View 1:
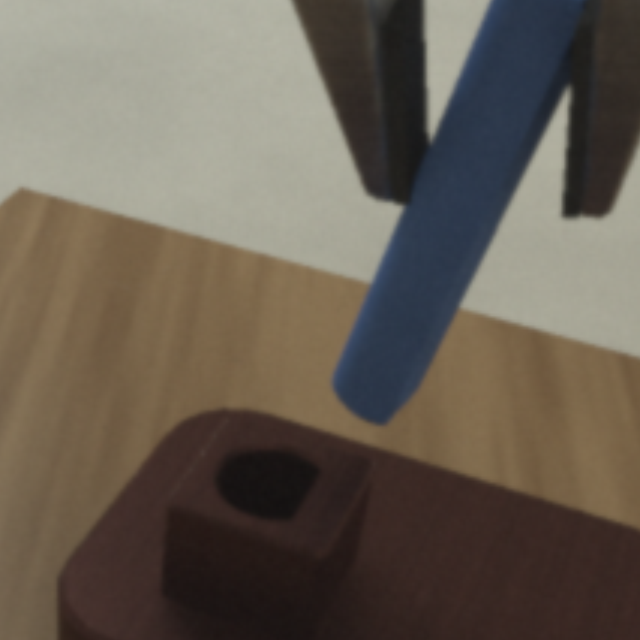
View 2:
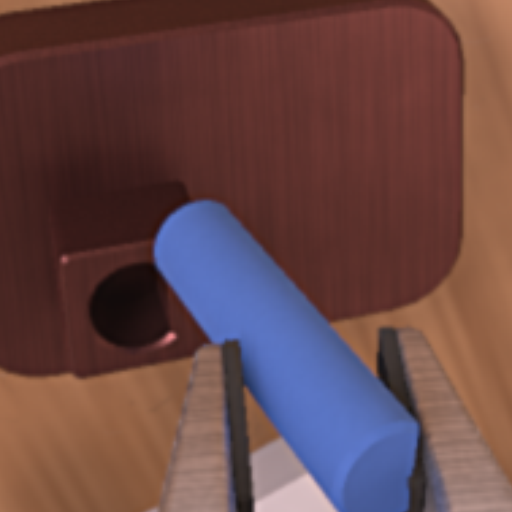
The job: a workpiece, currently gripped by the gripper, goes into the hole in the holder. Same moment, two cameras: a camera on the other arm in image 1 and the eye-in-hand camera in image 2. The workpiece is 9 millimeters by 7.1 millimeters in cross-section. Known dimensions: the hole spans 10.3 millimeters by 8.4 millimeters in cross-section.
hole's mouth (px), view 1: [274, 480]
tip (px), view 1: [376, 397]
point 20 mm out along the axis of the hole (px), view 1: [303, 280]
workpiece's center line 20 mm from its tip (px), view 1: [466, 203]
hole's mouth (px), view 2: [139, 308]
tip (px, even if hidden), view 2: [195, 239]
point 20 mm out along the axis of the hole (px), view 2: [175, 435]
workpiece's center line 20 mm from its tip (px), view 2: [284, 350]
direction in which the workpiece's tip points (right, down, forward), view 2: [-0.42, -0.29, 0.86]
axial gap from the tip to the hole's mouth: 4.7 mm
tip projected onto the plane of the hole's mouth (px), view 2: [185, 215]
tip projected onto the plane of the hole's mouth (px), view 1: [367, 439]

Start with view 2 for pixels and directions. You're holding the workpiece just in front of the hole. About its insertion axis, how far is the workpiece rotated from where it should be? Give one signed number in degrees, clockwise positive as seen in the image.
+7.8°

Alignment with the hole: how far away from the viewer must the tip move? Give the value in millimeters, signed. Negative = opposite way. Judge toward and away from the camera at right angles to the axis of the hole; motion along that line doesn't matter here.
8.8

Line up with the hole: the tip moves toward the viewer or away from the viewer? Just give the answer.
away

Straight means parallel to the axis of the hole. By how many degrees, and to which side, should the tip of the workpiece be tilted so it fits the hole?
11.0° to the right
